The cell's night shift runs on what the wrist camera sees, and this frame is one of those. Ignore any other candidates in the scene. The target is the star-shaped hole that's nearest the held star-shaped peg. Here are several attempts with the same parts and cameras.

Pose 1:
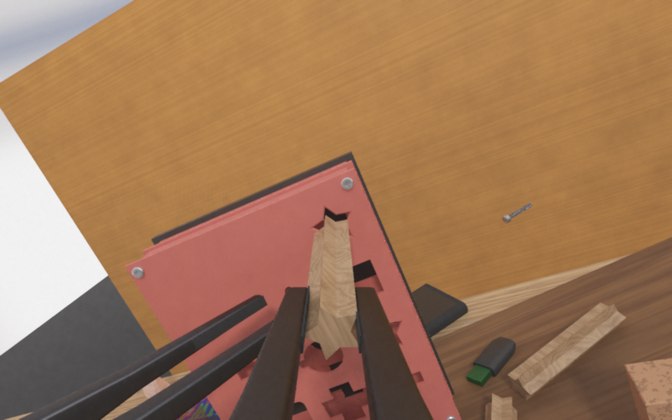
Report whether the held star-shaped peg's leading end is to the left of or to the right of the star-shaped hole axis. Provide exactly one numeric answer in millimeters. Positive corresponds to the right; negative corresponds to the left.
-0.2

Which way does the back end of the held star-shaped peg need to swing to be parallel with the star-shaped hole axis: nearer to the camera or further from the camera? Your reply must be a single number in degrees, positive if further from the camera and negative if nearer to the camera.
0.0

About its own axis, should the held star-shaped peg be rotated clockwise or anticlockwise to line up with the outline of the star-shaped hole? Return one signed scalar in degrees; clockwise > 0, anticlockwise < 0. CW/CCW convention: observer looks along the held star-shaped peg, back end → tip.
0.0

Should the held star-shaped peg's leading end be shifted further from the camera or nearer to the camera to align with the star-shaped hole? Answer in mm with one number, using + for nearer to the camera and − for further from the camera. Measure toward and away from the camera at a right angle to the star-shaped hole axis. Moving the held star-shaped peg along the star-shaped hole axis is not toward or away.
-0.5

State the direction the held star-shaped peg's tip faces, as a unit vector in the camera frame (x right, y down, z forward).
[0.00, -0.29, 0.96]

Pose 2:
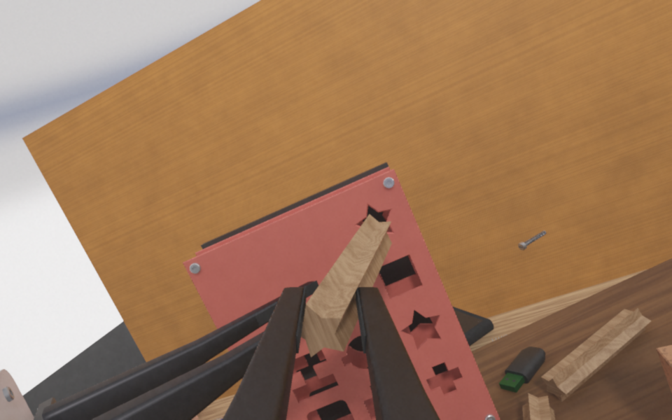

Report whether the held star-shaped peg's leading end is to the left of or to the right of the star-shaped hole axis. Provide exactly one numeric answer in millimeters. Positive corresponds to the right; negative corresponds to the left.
-3.0

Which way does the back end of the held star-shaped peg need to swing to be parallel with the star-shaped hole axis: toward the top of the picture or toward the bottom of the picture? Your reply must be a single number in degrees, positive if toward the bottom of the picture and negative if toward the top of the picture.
-8.0

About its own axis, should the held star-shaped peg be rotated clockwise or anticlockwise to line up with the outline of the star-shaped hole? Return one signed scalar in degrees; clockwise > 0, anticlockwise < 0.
-3.4

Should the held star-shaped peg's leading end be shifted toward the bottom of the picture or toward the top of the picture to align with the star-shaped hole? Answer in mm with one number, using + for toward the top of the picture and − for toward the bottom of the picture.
-2.0

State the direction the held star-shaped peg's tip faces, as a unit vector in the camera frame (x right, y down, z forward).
[0.28, -0.29, 0.91]

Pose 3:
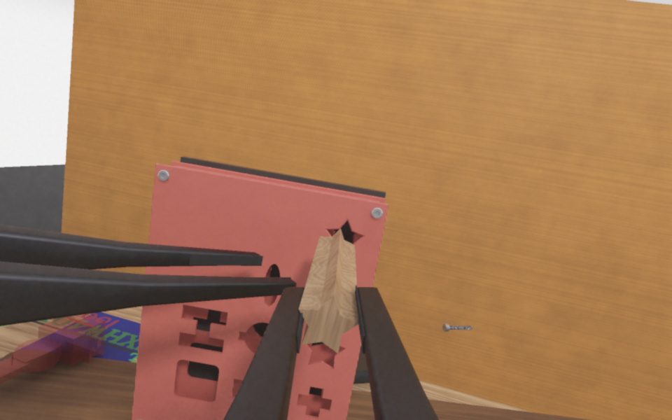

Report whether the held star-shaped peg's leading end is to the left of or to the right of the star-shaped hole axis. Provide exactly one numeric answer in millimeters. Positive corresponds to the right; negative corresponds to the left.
-3.5

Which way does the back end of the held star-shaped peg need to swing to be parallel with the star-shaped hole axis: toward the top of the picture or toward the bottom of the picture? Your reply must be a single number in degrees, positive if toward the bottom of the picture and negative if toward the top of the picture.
0.0

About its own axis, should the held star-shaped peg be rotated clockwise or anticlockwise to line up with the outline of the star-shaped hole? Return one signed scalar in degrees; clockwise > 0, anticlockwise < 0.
-4.3

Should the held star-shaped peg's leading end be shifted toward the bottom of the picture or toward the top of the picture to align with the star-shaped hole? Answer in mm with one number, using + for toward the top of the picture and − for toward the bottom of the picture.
-3.4

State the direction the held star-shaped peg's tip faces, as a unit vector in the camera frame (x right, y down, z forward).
[0.04, -0.18, 0.98]

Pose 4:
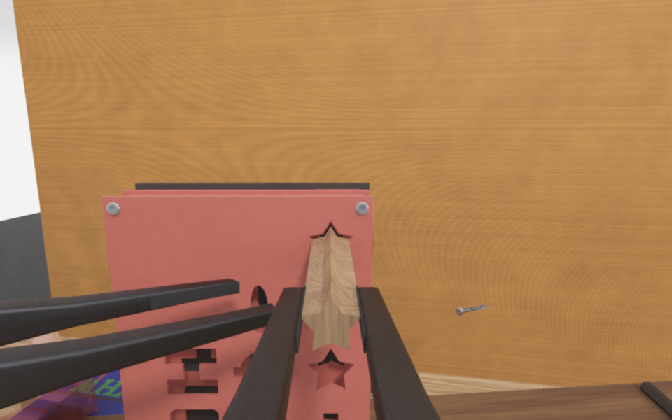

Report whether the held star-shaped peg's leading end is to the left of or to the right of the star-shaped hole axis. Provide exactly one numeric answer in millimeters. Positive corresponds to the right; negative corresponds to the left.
0.0

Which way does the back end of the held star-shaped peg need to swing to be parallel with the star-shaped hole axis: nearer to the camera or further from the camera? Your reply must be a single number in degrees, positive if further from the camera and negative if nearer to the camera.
-0.1

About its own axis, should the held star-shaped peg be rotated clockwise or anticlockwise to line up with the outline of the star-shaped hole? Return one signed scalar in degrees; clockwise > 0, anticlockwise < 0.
0.0

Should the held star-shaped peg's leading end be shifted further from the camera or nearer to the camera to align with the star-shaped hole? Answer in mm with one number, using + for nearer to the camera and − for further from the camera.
0.4

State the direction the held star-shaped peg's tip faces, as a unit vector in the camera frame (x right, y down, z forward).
[-0.01, -0.19, 0.98]

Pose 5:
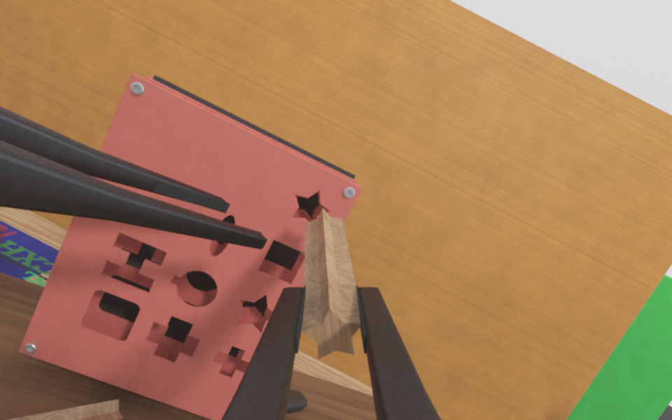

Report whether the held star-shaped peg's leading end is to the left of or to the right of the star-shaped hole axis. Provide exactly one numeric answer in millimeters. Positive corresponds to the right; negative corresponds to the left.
5.9

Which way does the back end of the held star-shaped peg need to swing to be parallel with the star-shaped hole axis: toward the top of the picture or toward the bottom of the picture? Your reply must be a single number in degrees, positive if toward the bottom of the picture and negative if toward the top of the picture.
-6.0

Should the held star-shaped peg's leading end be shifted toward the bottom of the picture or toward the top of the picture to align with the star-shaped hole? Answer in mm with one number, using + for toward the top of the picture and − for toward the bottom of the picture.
1.6

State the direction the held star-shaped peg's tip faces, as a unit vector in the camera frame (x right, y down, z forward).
[-0.05, -0.33, 0.94]
